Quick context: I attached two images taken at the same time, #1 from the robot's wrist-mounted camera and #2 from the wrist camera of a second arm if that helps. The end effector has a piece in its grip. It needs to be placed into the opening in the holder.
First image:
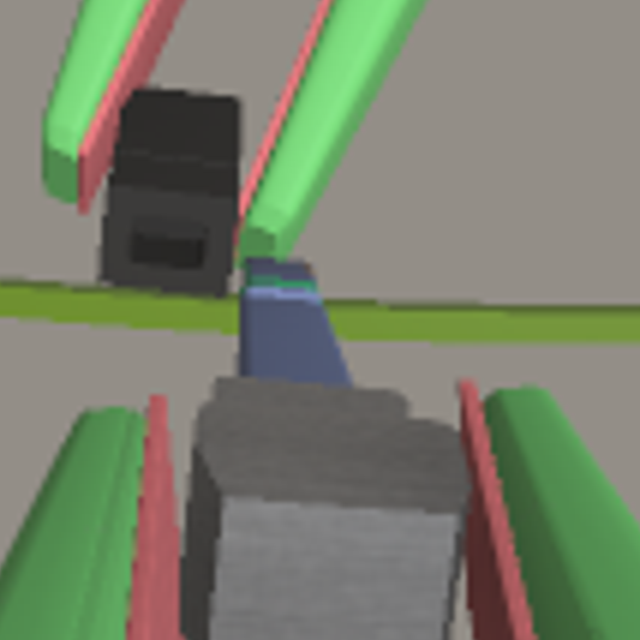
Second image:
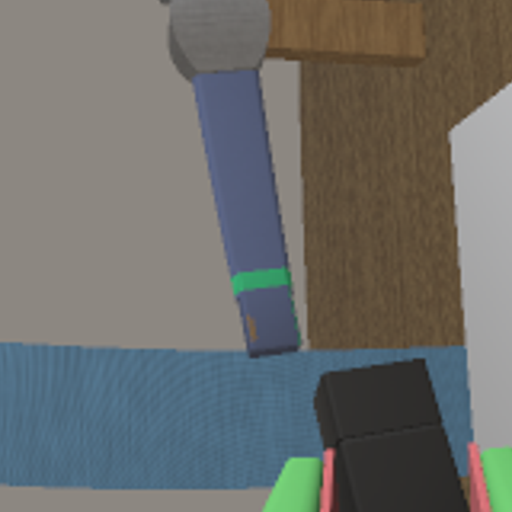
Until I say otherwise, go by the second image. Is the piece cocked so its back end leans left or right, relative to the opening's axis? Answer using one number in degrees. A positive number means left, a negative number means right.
-1
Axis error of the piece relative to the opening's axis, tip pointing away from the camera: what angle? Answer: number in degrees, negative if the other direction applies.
10
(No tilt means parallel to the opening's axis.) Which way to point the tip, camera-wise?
Toward the camera.
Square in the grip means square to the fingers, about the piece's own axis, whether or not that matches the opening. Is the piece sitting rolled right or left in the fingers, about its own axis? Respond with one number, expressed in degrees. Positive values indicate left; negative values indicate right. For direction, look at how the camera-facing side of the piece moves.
9
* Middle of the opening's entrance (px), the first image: (167, 242)
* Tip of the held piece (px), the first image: (276, 280)
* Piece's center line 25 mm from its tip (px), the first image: (294, 382)
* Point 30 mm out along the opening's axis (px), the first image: (149, 428)
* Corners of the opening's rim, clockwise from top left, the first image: (132, 212), (209, 221), (203, 271), (127, 262)
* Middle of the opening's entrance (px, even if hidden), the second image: (367, 381)
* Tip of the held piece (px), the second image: (275, 351)
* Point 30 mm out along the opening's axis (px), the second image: (307, 134)
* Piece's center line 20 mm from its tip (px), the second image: (241, 168)
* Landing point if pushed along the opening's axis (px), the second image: (284, 393)
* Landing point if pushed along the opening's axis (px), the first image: (275, 256)
